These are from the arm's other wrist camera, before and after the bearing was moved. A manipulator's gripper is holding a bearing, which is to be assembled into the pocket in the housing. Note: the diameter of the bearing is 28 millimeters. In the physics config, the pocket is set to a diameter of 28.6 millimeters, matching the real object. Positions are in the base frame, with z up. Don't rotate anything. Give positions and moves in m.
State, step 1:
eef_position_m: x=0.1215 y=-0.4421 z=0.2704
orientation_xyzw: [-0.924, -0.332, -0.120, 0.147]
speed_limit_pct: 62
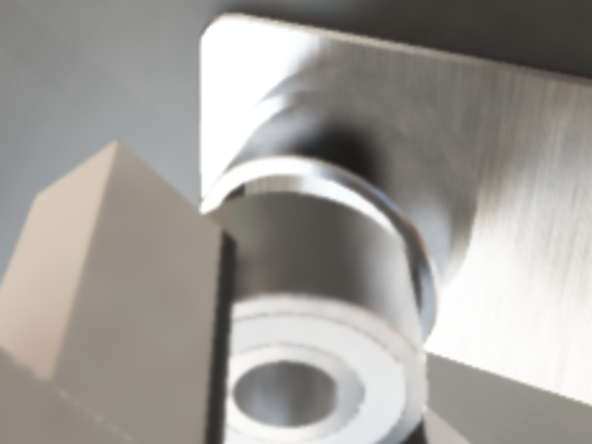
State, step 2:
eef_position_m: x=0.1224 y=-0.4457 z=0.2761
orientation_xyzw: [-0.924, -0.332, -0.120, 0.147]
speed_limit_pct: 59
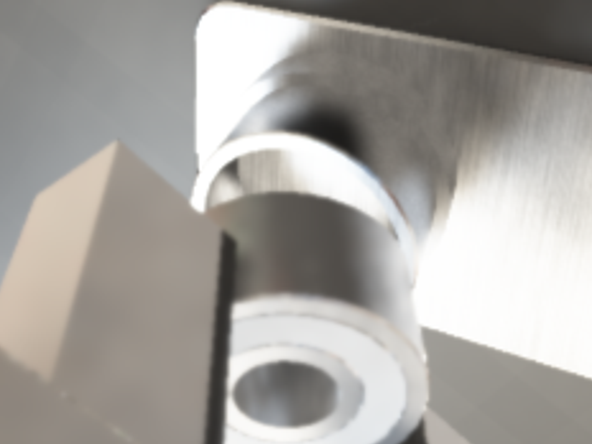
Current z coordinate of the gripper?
0.2761
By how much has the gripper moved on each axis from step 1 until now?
x=0.0009 y=-0.0036 z=0.0057
